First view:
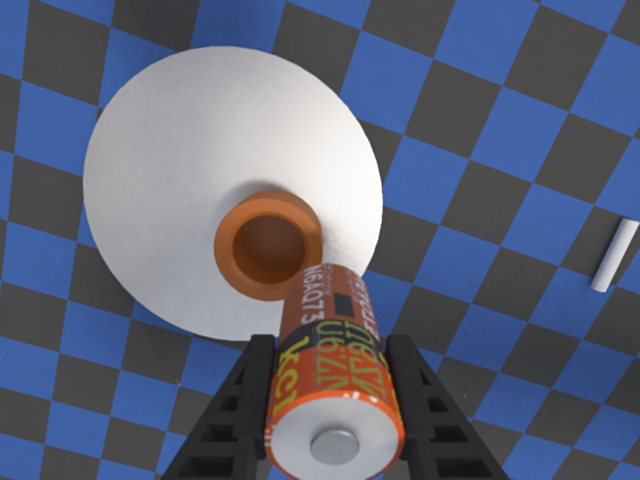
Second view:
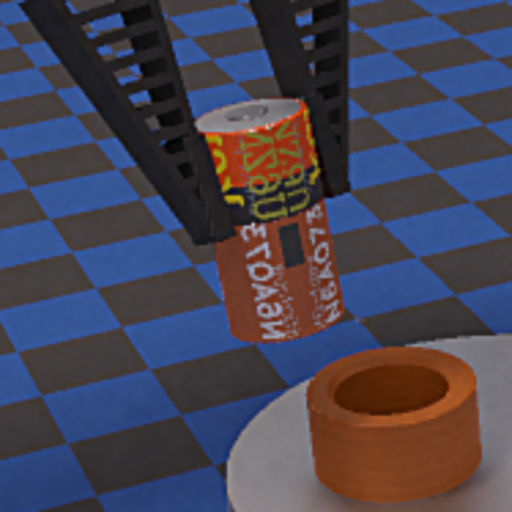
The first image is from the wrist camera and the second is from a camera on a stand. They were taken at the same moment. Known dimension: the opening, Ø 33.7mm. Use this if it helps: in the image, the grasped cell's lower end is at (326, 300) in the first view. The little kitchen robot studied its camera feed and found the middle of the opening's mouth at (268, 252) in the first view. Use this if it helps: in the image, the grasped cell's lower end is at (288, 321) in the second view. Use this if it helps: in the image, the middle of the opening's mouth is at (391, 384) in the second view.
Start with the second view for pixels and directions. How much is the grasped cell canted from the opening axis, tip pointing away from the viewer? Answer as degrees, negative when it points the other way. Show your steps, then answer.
Tip at (288, 321)
50 mm back along its center line: (254, 153)
If it were straight, that would be at (269, 156)
The difference has a component of 6.0 px away from the viewer
At about 1.31 px/mm, that's 6.0 / 1.31 = 4.6 mm
Its tail end leans asin(4.6 / 50) = 5° that way, so its tip points toward the viewer
So: -5
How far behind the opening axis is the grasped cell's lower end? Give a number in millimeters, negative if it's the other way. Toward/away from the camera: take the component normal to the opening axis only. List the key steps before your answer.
The second view: tip at (288, 321), opening at (391, 384)
The first view: tip at (326, 300), opening at (268, 252)
Let g be the gap along the axis, d the offset away from the second view's camera, and s the offset to the right in the second view
s ≈ -27.5 mm
In the second view it looks 20.5 mm out along the axis: 0.89 g + 0.46 d + 0.01 s = 20.5
In the first view it looks 8.5 mm out along the axis: 0.34 g + 0.92 d - 0.19 s = 8.5
Solving: g = 26.6 mm, d = -6.3 mm
So: -6.3
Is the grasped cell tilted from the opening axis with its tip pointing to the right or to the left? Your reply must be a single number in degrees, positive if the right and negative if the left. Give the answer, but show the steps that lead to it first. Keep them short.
Tip at (288, 321)
50 mm back along its center line: (254, 153)
If it were straight, that would be at (269, 156)
The difference has a component of 14.5 px to the left
At about 3.64 px/mm, that's 14.5 / 3.64 = 4.0 mm
Its tail end leans asin(4.0 / 50) = 5° that way, so its tip points to the right
So: 5
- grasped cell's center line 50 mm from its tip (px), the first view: (332, 405)
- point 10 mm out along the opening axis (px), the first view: (265, 259)
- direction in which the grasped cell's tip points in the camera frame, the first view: [-0.01, -0.40, 0.92]
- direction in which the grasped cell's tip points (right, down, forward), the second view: [0.16, 0.94, 0.31]
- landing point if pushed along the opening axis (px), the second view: (297, 405)
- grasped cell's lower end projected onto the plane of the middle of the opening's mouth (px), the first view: (325, 274)
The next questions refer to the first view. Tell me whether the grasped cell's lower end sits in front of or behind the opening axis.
behind
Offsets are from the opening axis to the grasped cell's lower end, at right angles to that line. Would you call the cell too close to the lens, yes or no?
No
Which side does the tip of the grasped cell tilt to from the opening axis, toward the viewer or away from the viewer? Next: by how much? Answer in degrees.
toward, 7 deg
